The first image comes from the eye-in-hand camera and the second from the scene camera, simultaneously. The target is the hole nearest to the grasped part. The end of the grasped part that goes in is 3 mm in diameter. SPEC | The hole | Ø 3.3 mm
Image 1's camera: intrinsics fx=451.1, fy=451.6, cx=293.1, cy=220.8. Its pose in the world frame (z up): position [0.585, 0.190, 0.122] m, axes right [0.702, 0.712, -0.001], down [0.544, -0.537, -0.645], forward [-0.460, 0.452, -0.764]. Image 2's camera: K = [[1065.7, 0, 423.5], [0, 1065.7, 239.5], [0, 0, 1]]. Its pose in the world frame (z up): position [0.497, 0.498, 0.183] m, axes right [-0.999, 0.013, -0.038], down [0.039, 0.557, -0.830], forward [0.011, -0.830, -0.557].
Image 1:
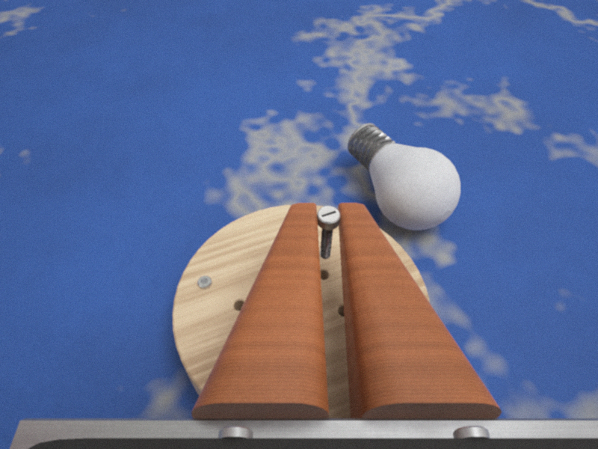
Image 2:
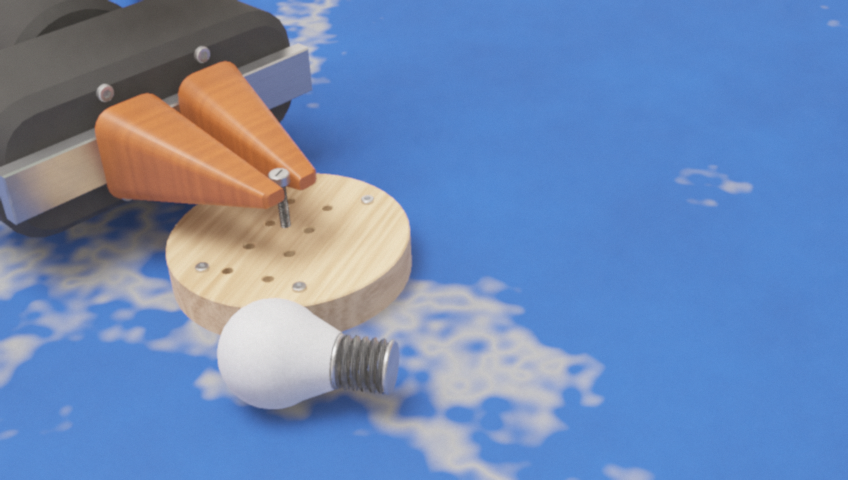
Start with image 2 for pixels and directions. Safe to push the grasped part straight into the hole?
Yes. It's lined up and straight, so slide it straight in.
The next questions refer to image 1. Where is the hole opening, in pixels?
x=323, y=274
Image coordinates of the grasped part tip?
x=325, y=254
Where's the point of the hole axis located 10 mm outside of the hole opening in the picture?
x=325, y=253
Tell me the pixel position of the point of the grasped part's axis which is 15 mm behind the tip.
x=328, y=219
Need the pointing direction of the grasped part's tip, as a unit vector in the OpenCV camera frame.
[0.00, 0.64, 0.77]
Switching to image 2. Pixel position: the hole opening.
x=289, y=253
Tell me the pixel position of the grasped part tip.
x=285, y=225
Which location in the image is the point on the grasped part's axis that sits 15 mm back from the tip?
x=279, y=179
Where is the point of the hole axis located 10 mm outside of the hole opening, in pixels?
x=285, y=223
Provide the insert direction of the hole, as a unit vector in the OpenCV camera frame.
[0.04, 0.83, 0.56]
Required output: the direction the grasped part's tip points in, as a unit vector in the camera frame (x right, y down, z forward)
[0.04, 0.83, 0.55]
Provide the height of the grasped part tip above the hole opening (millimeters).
9.3 mm
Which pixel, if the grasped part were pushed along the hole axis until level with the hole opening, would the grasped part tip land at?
x=289, y=253
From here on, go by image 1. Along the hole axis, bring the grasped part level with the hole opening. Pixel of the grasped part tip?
x=323, y=273
